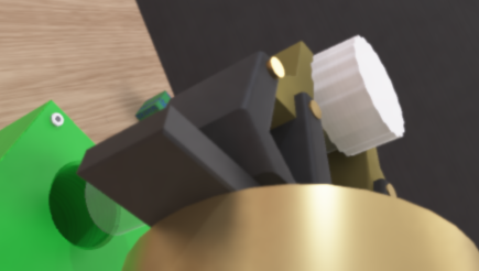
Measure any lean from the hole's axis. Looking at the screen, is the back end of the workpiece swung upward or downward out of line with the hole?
downward
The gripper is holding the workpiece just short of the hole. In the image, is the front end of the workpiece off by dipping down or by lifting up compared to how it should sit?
up
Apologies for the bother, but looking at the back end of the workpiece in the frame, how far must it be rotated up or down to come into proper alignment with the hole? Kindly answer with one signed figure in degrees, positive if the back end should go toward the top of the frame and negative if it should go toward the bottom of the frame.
+2°
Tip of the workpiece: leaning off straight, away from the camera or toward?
Toward
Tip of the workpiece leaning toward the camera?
Yes
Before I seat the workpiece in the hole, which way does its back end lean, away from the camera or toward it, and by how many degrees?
Away from the camera, by 2 degrees.
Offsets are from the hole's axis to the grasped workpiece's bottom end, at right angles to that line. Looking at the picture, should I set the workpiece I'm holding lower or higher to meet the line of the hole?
higher
